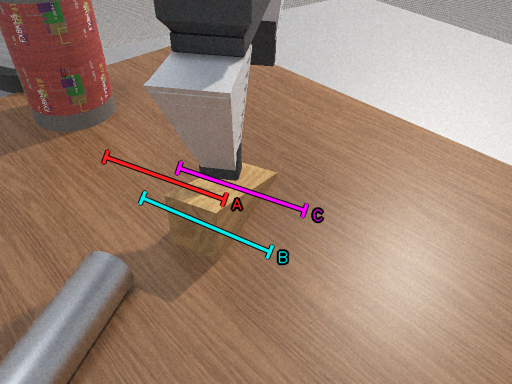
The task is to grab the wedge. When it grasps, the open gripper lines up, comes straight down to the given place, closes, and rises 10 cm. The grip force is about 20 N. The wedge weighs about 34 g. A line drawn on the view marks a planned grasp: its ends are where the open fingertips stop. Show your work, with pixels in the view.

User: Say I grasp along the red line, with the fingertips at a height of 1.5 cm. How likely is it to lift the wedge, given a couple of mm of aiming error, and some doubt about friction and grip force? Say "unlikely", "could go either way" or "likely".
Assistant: Open fingertips: [105, 157] and [224, 199]
Way in: a finger hits the wedge at [228, 194].
Answer: unlikely
